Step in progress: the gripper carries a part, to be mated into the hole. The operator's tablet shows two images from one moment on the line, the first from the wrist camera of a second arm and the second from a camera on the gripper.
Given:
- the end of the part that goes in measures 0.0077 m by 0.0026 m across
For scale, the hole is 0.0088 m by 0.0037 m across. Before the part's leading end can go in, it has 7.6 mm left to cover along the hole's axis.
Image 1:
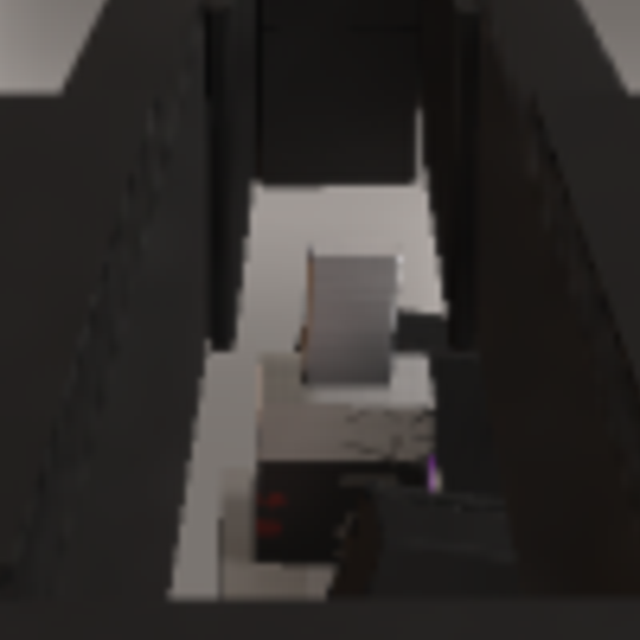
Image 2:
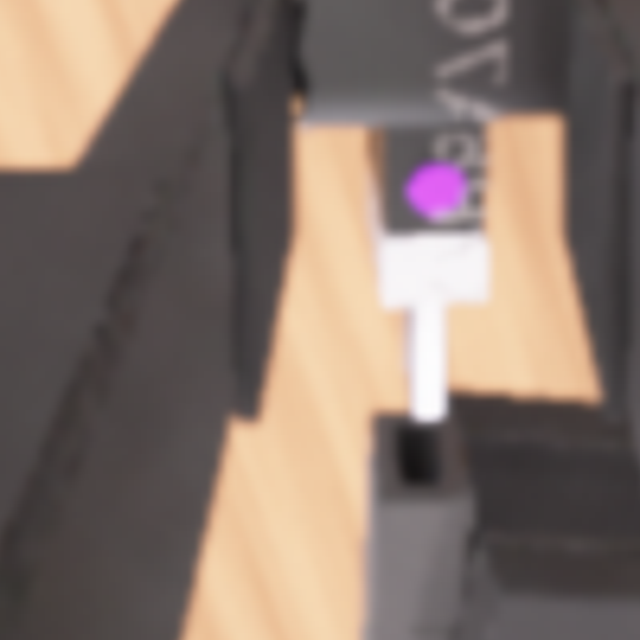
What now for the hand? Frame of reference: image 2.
Tilt the part's tail end 2° to the right, pivoting on its tip. Turn it 2° clockwise, as seen from its tail end. Shift the part 1.8 mm away from the viewer. Then slide it straight in.
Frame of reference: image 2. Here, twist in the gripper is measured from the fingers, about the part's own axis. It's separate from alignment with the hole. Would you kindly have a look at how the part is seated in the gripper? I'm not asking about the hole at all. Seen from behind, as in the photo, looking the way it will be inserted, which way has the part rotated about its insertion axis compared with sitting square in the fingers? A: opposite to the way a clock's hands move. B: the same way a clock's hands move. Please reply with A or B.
A
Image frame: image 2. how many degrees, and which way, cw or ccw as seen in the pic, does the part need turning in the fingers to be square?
7° cw
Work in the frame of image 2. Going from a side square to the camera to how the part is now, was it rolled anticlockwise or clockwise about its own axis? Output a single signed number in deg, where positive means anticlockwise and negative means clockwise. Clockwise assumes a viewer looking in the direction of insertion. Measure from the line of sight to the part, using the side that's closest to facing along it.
7
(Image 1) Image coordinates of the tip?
(354, 248)
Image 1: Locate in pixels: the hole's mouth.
(334, 167)
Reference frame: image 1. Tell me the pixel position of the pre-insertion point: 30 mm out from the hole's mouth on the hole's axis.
(328, 474)
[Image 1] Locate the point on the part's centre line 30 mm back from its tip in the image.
(335, 538)
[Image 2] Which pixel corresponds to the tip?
(424, 392)
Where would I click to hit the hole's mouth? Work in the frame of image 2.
(418, 453)
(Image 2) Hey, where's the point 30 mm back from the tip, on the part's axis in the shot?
(425, 62)
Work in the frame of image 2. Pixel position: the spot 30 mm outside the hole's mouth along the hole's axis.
(434, 144)
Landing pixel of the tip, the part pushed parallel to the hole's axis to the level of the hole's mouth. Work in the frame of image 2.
(420, 466)
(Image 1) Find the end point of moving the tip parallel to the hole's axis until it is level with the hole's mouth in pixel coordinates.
(356, 166)
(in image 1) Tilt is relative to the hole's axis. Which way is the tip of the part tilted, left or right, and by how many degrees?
Right, 2 degrees
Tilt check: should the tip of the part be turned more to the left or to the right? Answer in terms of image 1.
left
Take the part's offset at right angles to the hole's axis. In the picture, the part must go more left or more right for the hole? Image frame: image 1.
More left
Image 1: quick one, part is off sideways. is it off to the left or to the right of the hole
to the right
